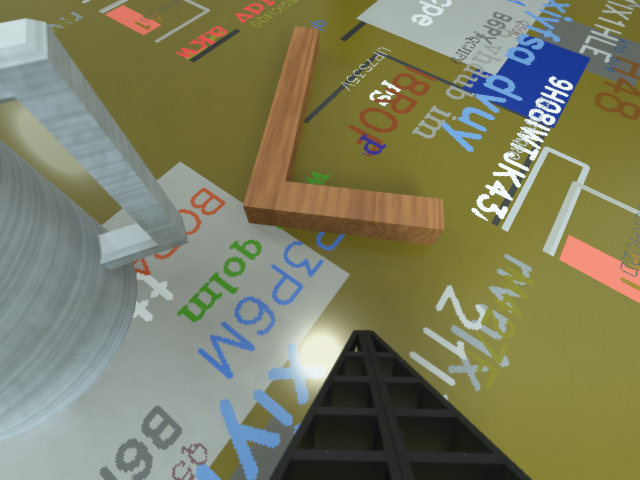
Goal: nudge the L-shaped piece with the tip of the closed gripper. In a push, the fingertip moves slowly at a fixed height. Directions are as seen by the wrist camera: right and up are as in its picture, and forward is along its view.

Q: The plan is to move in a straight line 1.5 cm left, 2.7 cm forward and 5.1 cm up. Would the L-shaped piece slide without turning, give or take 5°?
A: Yes

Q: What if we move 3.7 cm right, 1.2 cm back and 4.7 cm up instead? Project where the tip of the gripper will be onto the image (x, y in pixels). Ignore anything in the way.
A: (478, 206)

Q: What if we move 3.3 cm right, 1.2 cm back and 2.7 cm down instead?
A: (467, 428)
